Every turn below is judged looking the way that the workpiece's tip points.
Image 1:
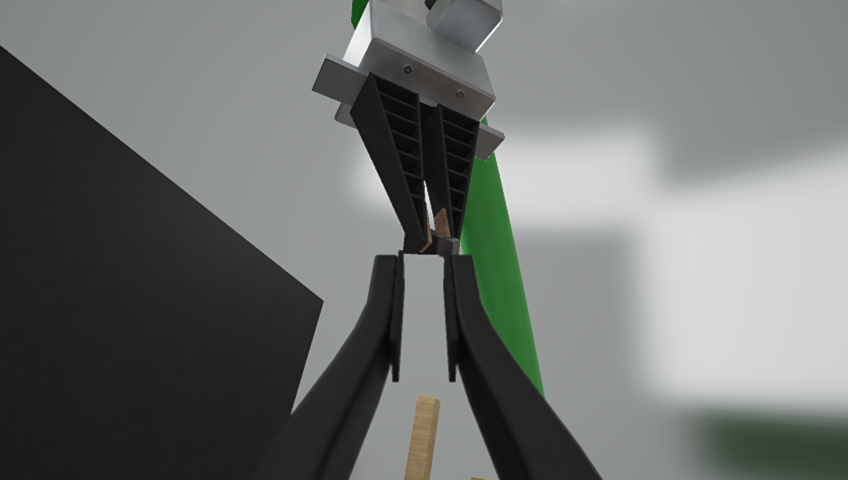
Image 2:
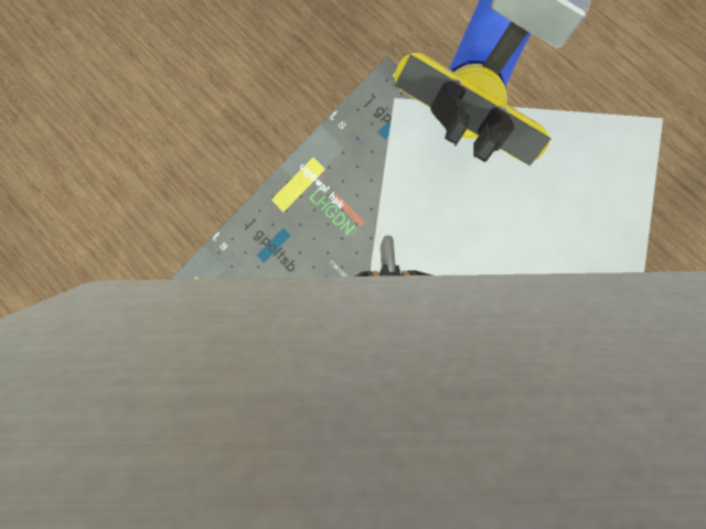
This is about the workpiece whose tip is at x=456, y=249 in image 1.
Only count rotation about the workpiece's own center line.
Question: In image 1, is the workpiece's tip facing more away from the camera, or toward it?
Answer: toward

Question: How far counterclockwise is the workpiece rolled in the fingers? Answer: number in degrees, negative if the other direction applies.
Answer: -9
